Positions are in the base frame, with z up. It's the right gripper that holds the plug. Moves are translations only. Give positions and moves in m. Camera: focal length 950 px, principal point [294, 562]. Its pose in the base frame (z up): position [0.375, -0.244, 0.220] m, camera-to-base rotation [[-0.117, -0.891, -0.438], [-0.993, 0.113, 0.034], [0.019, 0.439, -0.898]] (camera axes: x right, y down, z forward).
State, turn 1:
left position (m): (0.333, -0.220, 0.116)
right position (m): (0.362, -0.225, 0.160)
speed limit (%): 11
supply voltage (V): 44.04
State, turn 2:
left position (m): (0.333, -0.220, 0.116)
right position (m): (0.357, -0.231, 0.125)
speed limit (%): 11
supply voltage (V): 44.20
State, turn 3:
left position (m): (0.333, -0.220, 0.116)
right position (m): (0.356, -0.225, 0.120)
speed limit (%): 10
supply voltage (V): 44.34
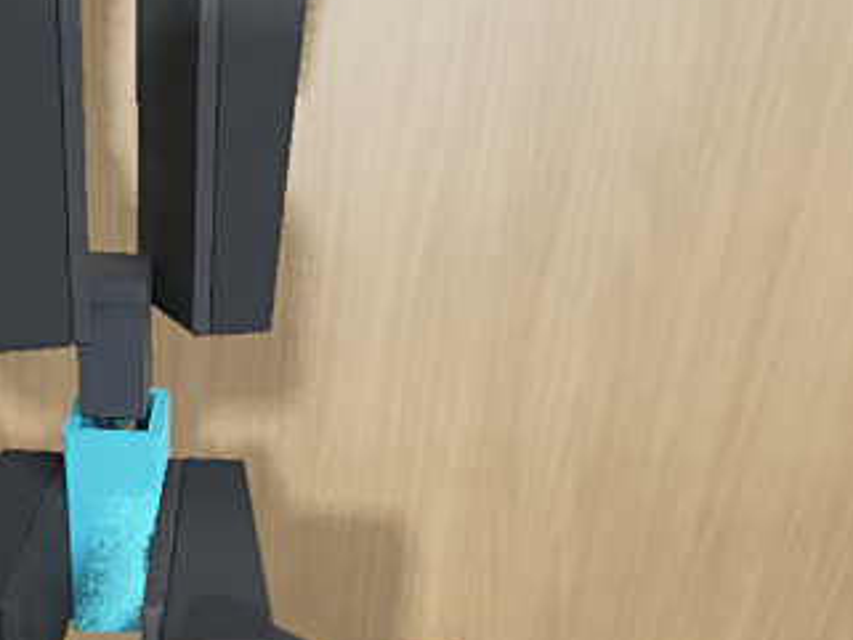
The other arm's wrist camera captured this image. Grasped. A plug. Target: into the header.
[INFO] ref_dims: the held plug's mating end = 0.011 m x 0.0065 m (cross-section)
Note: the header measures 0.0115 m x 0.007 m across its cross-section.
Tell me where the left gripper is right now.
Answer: (0.333, -0.220, 0.116)

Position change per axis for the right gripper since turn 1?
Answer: (-0.006, 0.000, -0.040)

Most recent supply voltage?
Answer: 44.34 V

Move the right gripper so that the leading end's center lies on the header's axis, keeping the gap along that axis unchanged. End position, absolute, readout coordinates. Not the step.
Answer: (0.356, -0.225, 0.121)
